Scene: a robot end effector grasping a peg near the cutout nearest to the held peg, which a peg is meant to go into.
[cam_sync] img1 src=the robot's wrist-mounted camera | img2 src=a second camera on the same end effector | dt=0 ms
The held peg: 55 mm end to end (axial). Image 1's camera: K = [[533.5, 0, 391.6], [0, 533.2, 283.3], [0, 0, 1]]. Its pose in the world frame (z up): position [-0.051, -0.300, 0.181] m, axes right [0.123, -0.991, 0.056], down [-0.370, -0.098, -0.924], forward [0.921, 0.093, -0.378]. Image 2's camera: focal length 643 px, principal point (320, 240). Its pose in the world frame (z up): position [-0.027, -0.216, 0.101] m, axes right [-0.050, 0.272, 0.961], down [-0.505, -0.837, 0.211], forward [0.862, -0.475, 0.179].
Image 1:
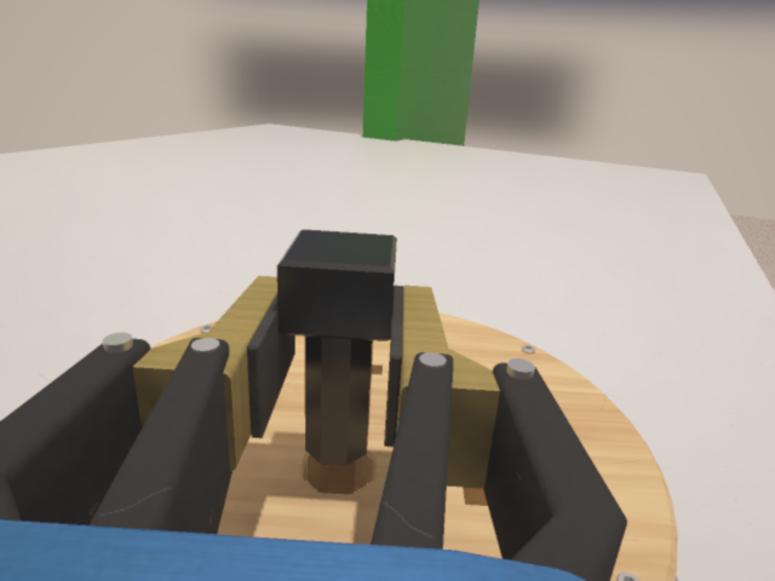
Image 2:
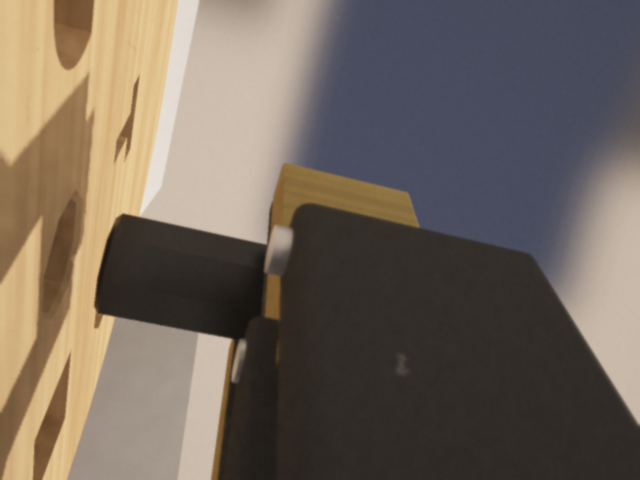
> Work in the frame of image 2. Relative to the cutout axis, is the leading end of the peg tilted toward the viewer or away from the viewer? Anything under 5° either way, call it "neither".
neither

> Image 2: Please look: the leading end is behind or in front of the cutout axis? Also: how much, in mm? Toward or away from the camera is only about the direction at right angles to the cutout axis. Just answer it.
1 mm in front

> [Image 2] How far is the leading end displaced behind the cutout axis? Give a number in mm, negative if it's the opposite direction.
-1

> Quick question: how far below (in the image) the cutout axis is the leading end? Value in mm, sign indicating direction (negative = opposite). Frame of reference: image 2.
0

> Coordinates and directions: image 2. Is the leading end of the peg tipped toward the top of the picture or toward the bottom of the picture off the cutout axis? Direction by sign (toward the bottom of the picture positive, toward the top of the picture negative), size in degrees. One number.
0
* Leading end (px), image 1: (337, 446)
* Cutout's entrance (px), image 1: (338, 465)
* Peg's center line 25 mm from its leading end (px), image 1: (339, 364)
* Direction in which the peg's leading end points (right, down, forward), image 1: [-0.06, 0.92, 0.38]
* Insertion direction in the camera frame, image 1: [-0.06, 0.92, 0.38]
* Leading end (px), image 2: (106, 263)
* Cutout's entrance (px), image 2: (63, 255)
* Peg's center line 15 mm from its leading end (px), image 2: (200, 282)
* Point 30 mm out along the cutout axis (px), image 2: (250, 293)
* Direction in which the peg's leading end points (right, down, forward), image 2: [-0.96, -0.21, -0.18]
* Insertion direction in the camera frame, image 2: [-0.96, -0.21, -0.18]
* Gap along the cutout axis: 7 mm
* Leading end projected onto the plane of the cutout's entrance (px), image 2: (63, 254)
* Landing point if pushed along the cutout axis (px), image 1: (336, 466)

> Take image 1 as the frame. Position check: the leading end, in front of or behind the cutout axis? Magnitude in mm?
0 mm

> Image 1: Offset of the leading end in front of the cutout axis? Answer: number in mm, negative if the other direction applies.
0
